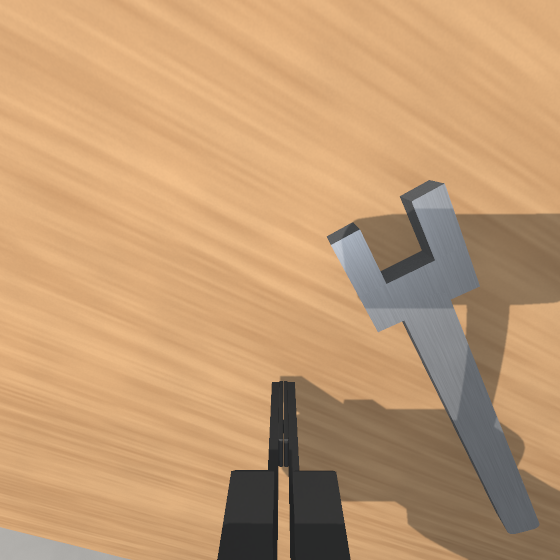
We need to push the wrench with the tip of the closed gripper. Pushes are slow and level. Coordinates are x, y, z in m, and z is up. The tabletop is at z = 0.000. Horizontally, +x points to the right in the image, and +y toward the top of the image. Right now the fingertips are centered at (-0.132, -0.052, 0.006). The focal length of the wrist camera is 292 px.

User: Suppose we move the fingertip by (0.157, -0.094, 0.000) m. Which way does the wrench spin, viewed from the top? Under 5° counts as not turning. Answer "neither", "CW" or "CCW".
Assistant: CCW

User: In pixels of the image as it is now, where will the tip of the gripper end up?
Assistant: (548, 513)

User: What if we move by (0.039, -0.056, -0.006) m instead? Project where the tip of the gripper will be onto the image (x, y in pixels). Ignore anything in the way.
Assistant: (352, 461)

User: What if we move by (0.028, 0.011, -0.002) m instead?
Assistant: (345, 371)

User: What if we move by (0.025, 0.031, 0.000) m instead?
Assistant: (343, 338)

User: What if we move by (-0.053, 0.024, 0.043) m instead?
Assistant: (104, 443)

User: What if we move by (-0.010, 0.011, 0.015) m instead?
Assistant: (259, 402)

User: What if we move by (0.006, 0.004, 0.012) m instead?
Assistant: (296, 408)
